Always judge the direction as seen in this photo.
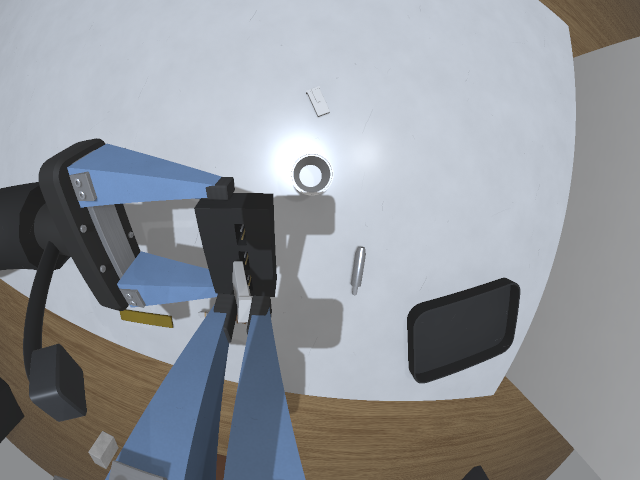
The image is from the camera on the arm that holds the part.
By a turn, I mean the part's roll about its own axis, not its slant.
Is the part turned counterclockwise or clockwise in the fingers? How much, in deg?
Clockwise, 9.9°

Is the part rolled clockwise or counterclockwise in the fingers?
Clockwise
